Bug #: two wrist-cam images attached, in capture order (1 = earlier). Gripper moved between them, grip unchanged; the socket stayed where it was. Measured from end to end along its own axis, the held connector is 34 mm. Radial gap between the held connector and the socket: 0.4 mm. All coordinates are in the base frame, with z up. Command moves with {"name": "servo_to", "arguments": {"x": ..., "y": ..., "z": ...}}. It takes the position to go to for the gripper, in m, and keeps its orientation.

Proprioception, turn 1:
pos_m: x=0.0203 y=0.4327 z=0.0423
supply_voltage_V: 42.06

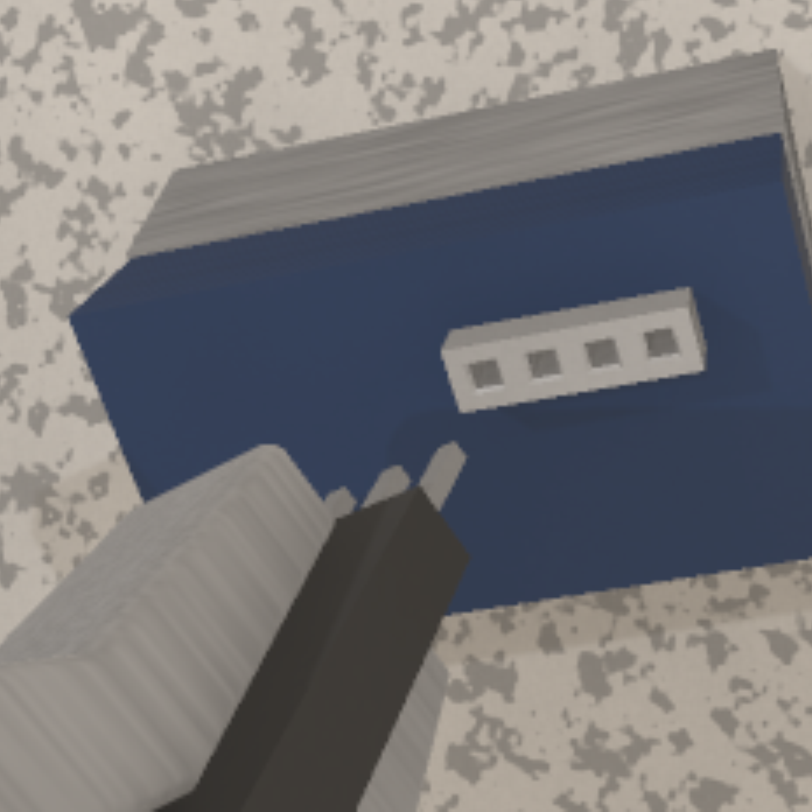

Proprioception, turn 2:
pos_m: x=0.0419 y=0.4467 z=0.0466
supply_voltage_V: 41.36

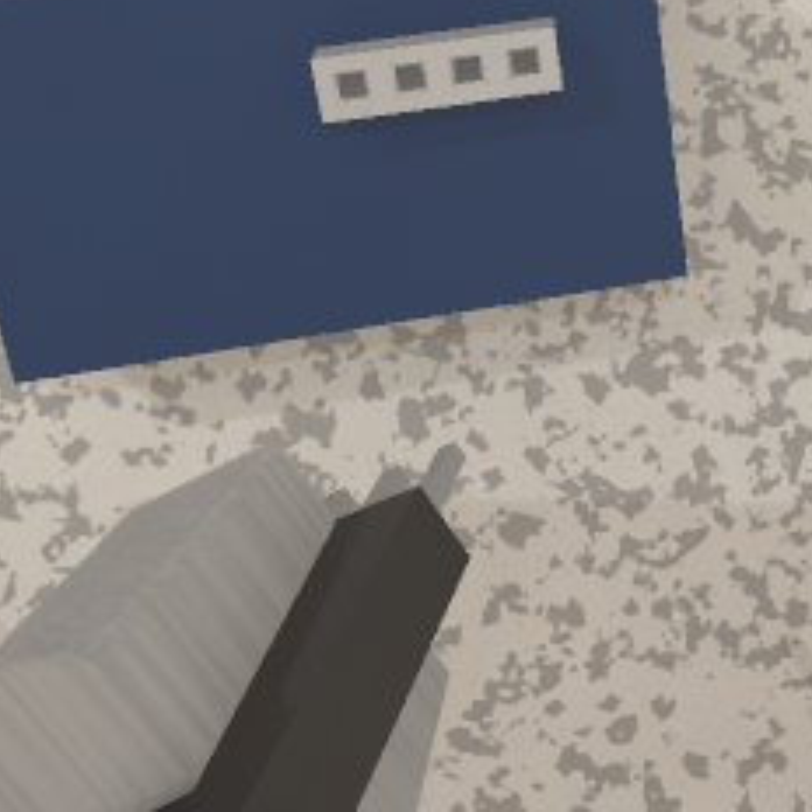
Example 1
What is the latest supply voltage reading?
41.36 V
